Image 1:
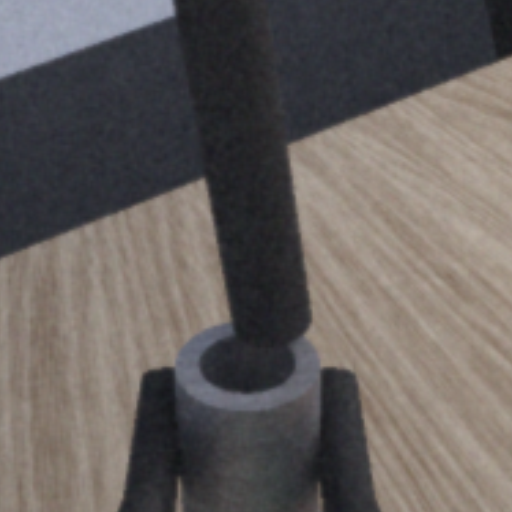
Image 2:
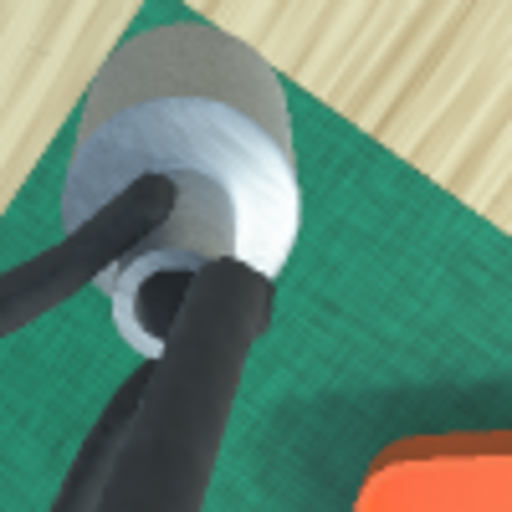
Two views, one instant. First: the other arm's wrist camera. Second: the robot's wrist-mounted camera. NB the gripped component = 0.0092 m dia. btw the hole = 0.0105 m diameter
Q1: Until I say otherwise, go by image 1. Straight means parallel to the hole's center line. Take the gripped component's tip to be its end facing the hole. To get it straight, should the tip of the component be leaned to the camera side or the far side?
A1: Lean it 3° to the camera side.
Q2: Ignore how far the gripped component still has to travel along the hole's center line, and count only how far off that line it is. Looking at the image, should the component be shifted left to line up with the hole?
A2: Yes
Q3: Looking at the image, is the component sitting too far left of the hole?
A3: No
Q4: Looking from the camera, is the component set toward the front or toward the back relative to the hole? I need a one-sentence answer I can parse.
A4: It is set toward the back.
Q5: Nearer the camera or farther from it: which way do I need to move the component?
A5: Nearer the camera.
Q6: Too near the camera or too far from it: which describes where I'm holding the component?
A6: Too far from it.
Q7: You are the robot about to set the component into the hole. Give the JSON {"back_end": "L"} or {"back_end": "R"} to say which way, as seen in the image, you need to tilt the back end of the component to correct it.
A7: {"back_end": "R"}
